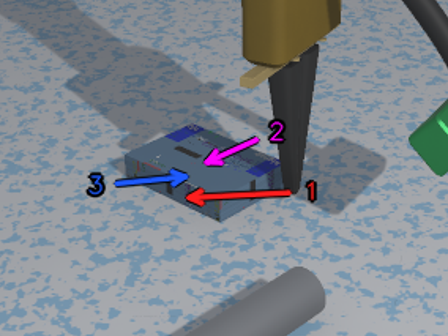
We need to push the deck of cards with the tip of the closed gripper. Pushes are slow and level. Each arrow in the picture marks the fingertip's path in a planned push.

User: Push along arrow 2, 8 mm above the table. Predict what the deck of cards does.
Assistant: It slides, and turns counterclockwise by about 15° (seen from above).
